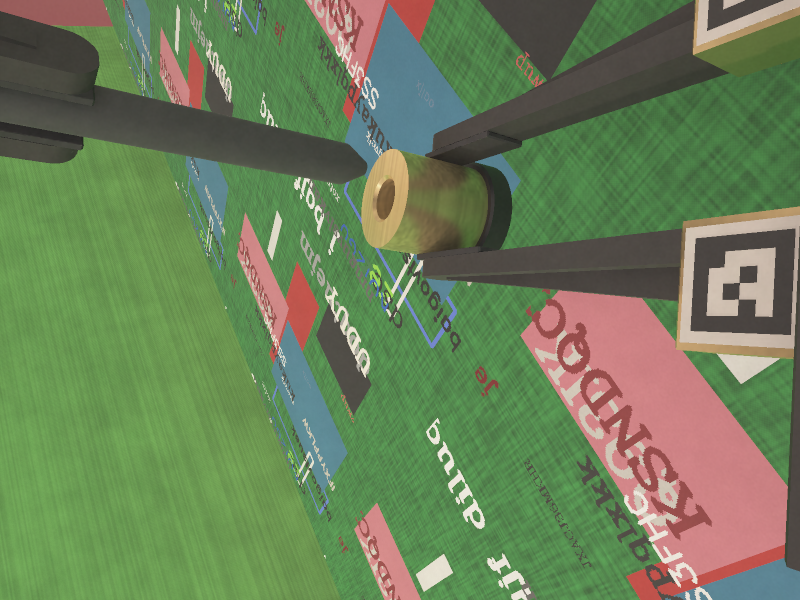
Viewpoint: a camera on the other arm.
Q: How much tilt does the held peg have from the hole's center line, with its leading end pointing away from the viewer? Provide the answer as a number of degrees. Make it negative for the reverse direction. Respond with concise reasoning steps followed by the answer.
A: If it were straight, the held peg would be seen about 66° from end-on
It's seen about 59° from end-on
Its tail end leans 66 - 59 = 7° toward the viewer, so its leading end points away from the viewer
Answer: 7
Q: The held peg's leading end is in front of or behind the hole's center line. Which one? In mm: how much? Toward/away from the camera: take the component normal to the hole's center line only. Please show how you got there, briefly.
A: Leading end at (363, 168), hole at (383, 198)
Gap along the axis ≈ 8.8 mm
Pushed straight in, it lands at (401, 176)
Its miss has a component of 12.8 px toward the viewer
Scale that way ≈ 2.1 px/mm
Offset = 12.8 / 2.1 = 6.1 mm
Answer: in front, 6.1 mm
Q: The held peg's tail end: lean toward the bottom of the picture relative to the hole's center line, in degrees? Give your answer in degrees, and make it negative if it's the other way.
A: 1
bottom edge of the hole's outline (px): (379, 219)
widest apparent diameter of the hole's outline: 42 px
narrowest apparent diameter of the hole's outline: 18 px
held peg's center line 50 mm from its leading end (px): (94, 112)
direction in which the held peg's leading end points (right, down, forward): [0.81, 0.05, 0.58]
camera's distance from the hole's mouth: 13.7 cm
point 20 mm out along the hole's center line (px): (296, 180)
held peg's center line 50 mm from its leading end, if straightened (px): (90, 106)
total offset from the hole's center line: 8.0 mm
